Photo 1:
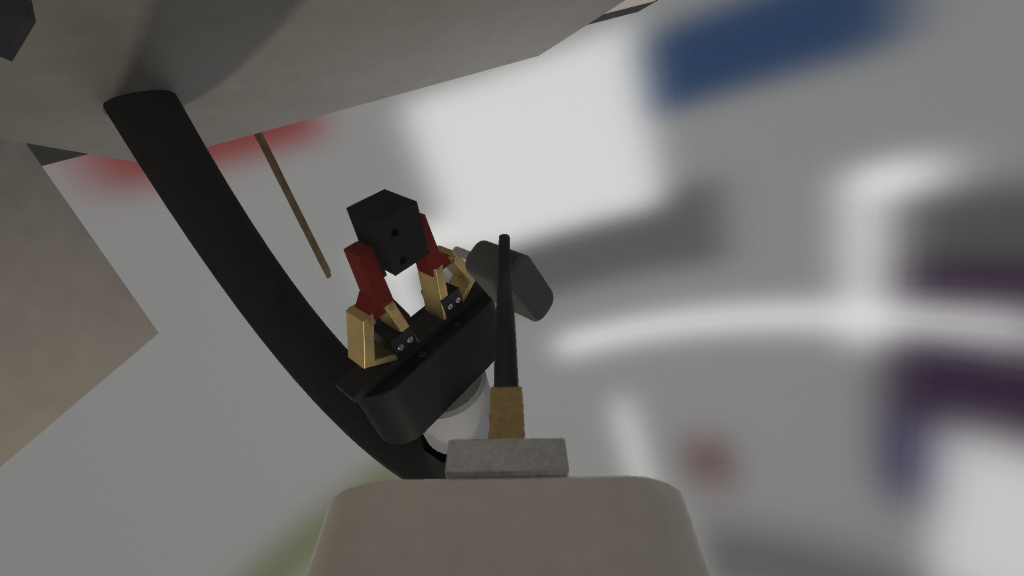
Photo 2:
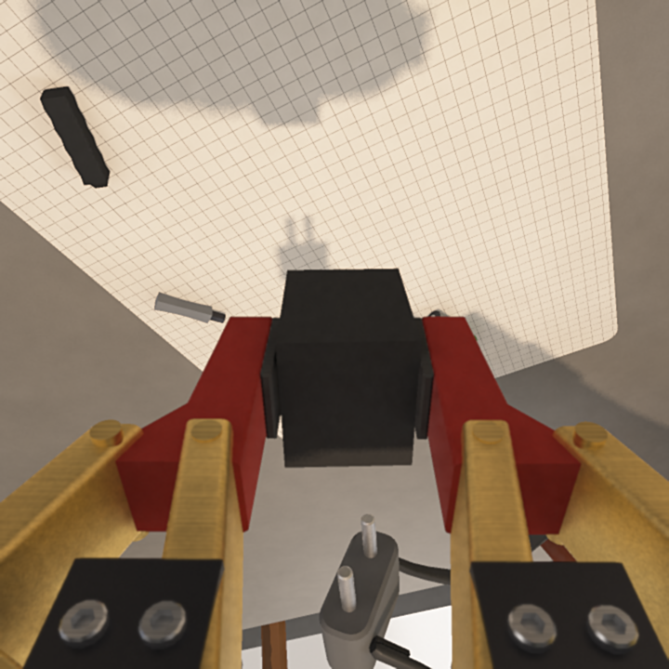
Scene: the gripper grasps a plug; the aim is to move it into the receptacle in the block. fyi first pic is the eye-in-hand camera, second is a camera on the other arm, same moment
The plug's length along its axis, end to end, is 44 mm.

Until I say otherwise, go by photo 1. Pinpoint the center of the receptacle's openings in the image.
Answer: (399, 246)
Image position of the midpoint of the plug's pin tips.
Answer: (465, 262)
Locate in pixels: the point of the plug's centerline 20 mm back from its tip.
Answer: (493, 274)
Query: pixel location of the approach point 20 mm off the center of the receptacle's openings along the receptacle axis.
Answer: (423, 258)
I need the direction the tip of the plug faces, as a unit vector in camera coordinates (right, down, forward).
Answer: [-0.71, -0.31, 0.63]
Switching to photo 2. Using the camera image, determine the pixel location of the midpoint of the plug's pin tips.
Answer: (356, 544)
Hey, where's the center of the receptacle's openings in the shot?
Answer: (369, 420)
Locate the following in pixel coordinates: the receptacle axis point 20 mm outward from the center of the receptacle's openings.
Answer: (367, 484)
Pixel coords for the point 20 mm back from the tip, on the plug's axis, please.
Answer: (360, 582)
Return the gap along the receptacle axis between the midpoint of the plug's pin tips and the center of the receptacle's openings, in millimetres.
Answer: 52
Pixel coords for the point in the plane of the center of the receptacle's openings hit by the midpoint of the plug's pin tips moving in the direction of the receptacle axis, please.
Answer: (358, 399)
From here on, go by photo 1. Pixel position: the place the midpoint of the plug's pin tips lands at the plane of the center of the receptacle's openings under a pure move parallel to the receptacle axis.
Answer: (398, 231)
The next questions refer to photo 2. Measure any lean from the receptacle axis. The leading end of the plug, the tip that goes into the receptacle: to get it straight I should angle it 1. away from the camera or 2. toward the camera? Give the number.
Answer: 1
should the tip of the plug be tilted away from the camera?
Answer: yes
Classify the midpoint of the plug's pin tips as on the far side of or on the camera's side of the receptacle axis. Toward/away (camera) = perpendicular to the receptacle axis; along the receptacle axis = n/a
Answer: far side
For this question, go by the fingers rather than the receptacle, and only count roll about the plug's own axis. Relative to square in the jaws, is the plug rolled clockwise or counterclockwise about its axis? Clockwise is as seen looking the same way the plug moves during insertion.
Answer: counterclockwise
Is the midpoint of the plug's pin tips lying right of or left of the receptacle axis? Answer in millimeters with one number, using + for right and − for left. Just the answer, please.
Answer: -3
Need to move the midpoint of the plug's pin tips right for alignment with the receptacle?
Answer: yes
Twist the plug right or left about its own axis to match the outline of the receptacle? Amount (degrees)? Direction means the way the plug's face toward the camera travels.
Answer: 24 degrees right
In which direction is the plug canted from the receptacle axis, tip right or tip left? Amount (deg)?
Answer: 4 degrees left
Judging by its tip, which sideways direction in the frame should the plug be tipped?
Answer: Right
